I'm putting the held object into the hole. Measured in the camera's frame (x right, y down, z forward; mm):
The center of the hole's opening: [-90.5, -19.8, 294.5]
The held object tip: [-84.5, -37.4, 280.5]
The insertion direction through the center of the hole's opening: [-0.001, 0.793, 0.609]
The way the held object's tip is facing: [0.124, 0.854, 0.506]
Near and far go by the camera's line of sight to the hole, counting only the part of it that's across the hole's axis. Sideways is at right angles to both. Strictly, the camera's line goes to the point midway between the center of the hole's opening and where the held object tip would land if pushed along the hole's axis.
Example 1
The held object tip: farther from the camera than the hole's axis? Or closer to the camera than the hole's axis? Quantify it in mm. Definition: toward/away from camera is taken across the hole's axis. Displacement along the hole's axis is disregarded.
2 mm closer
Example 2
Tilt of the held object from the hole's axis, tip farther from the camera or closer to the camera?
closer
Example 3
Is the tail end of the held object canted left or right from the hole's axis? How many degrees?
4° left
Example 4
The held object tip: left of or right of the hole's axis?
right
